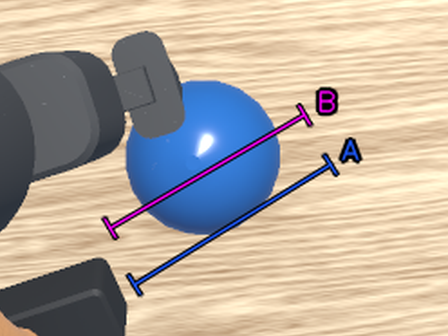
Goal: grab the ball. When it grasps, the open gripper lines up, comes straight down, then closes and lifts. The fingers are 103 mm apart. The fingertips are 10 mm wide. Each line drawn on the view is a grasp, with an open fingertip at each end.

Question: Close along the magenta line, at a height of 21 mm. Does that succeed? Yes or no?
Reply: Yes
